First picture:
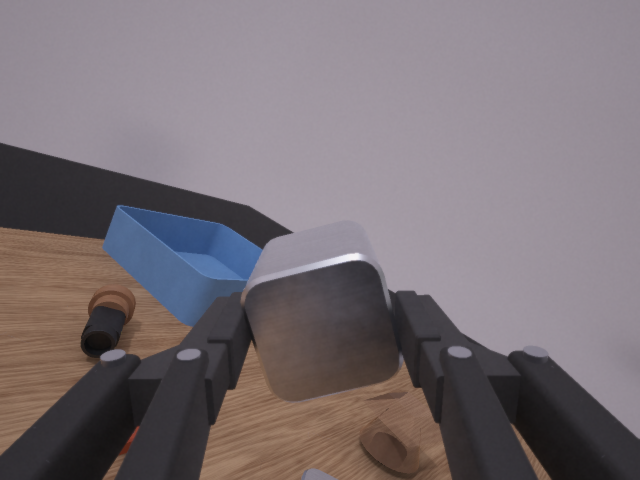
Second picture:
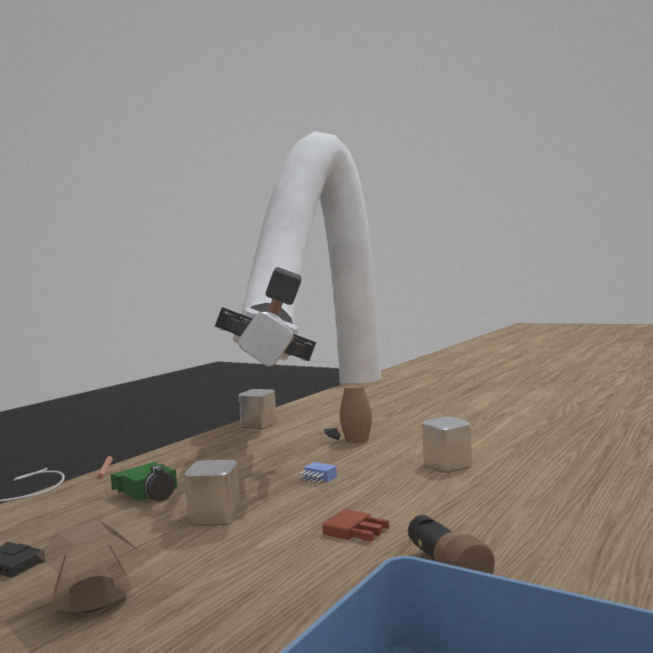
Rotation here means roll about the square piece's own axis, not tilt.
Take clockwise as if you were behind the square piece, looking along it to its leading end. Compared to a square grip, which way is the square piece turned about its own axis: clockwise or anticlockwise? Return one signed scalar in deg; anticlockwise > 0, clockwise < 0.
14

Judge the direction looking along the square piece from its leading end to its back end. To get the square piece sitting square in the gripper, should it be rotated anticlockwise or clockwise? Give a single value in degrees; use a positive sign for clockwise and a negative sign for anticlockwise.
-14

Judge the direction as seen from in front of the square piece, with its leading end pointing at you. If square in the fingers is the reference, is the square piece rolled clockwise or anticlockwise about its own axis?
clockwise

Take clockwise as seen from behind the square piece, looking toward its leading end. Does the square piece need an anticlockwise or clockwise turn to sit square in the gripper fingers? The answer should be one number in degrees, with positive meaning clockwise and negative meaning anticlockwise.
14
